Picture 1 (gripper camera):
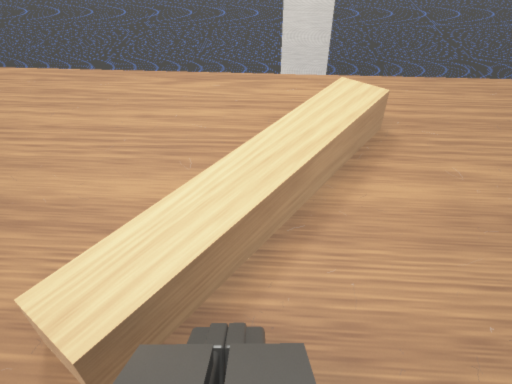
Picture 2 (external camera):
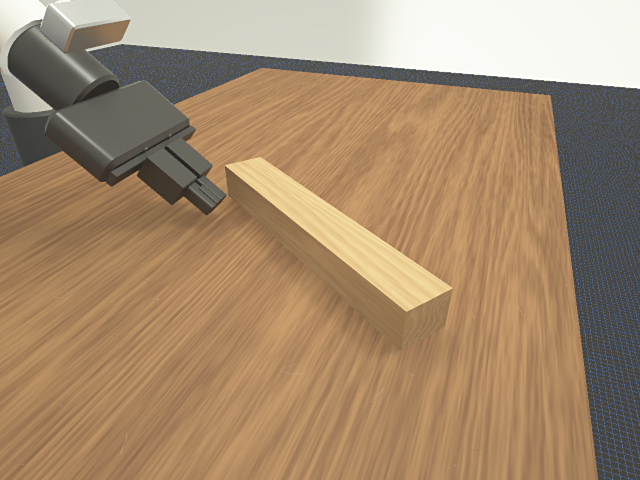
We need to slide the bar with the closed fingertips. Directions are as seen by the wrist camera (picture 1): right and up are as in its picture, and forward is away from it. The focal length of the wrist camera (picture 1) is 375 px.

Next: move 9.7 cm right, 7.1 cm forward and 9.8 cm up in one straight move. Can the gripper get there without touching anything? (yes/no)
yes
